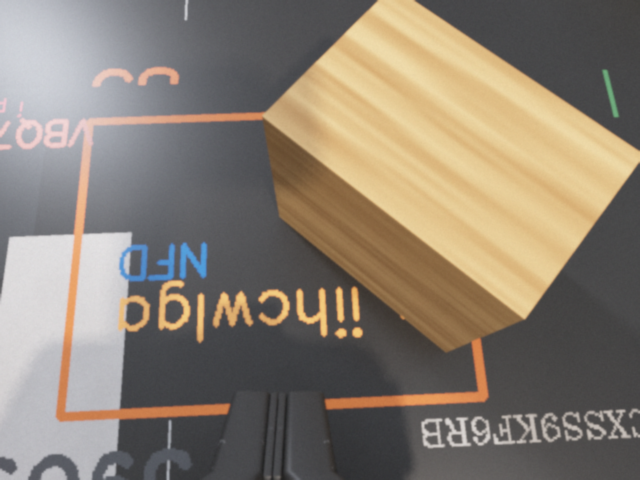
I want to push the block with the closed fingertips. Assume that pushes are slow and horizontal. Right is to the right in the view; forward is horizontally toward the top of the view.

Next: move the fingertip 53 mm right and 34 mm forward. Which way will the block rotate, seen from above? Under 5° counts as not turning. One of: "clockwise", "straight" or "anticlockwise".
anticlockwise

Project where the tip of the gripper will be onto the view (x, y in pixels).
(520, 264)

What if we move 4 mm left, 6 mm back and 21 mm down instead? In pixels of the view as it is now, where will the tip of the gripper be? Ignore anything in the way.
(269, 452)

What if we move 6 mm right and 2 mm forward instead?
(311, 419)

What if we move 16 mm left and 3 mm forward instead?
(203, 411)

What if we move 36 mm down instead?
(288, 423)
